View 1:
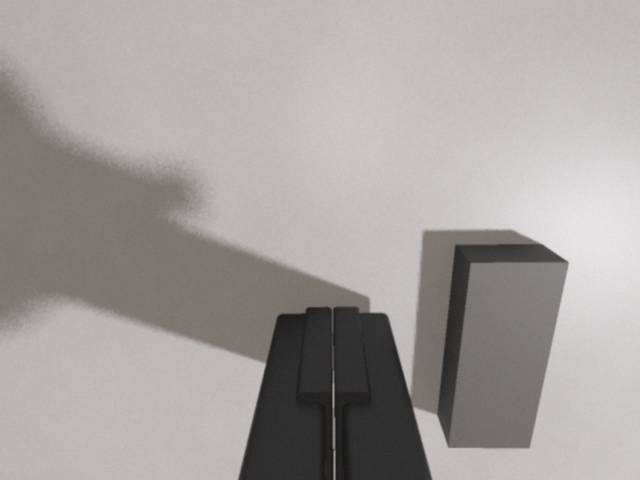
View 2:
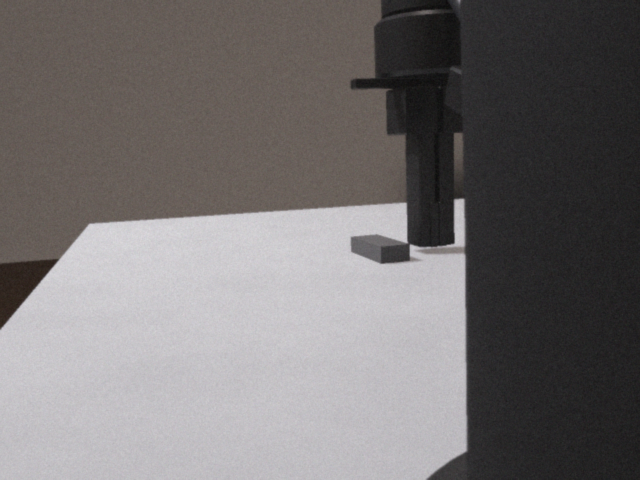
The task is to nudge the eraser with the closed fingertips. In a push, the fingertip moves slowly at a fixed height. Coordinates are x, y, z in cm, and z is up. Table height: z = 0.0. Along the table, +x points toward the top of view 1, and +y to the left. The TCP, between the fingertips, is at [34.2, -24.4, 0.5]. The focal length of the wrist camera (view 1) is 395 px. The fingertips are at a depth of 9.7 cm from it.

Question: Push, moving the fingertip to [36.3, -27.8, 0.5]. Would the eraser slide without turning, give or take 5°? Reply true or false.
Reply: false

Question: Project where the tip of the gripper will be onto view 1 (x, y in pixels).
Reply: [481, 270]

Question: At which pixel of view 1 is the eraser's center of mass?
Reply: [493, 349]

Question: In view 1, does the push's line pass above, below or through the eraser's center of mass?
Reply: Above it

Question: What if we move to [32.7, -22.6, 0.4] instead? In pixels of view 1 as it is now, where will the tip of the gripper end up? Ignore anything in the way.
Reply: [259, 395]
